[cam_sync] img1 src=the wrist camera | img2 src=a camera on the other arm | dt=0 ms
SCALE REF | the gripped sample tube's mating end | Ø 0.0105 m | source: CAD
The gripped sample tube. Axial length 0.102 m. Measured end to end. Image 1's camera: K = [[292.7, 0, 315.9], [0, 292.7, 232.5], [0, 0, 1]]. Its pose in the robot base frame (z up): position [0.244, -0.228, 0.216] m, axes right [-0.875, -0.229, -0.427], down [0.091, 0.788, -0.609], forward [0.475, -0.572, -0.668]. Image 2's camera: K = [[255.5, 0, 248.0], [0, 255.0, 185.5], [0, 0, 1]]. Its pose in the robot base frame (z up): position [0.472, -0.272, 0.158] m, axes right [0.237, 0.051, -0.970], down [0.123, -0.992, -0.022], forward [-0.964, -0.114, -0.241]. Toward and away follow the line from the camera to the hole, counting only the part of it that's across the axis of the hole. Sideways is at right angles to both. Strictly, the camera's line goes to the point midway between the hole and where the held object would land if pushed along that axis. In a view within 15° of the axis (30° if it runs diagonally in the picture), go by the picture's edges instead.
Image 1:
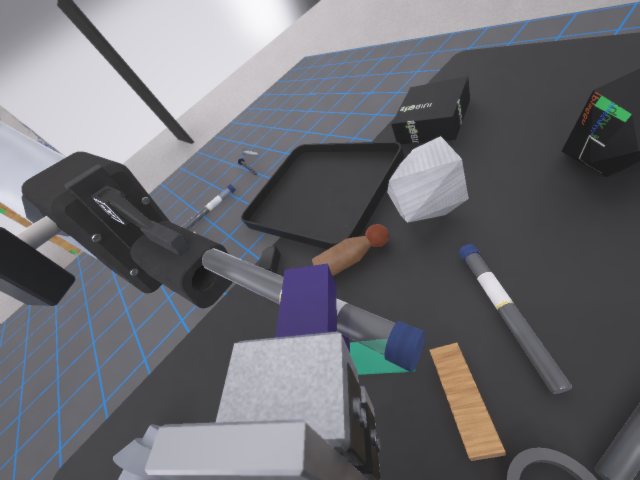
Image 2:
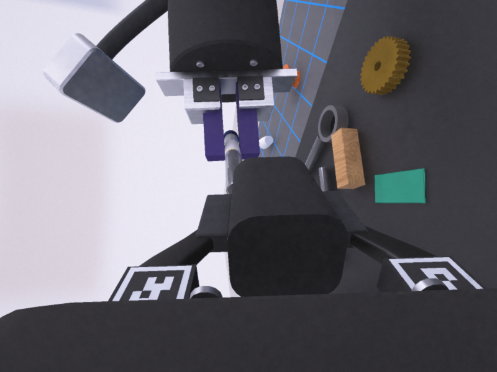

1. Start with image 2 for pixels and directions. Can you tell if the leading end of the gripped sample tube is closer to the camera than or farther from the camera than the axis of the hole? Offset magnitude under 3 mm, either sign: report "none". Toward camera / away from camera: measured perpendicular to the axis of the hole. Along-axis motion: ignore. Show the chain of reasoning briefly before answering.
Image 2: tip at [237, 191], hole at [262, 182]
Image 1: tip at [210, 258], hole at [205, 277]
Let g be the gap along the axis, d the offset away from image 2's camera, and s the offset to the right in image 2
s ≈ -11.4 mm
In image 2 it looks -2.0 mm out along the axis: 0.41 g - 0.9 d - 0.11 s = -2.0
In image 1 it looks -2.9 mm out along the axis: 0.71 g + 0.2 d + 0.68 s = -2.9
Solving: g = 5.2 mm, d = 6.0 mm
=> farther
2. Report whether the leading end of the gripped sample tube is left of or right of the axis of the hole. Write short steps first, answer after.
Tip at [237, 191], hole at [262, 182]
Gap along the axis ≈ 5.2 mm
Pushed straight in, it lands at [237, 196]
Its miss has a component of 26.1 px left
Scale that way ≈ 2.28 px/mm
Offset = 26.1 / 2.28 = 11.4 mm
=> left
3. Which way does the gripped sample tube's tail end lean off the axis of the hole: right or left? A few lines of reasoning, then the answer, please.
Tip at [237, 191]
50 mm back along its center line: [233, 157]
If it were straight, that would be at [239, 157]
The difference has a component of 5.9 px left
At about 1.56 px/mm, that's 5.9 / 1.56 = 3.8 mm
Its tail end leans asin(3.8 / 50) = 4° that way, so its tip points right
=> left
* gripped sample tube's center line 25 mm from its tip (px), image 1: [245, 273]
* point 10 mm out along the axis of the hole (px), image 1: [218, 284]
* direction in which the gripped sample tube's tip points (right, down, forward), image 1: [-0.81, -0.23, 0.55]
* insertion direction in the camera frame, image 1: [-0.82, -0.28, 0.49]
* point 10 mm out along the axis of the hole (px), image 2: [261, 174]
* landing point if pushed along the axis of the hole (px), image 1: [203, 255]
